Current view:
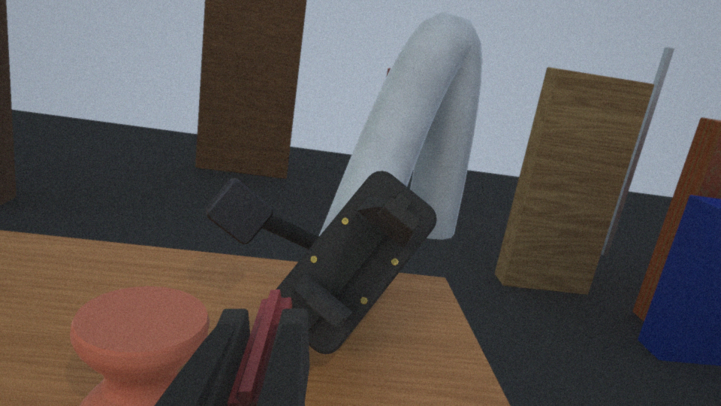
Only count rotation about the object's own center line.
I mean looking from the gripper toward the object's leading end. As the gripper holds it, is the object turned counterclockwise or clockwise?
counterclockwise

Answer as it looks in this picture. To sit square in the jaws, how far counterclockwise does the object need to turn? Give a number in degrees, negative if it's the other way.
-4.0
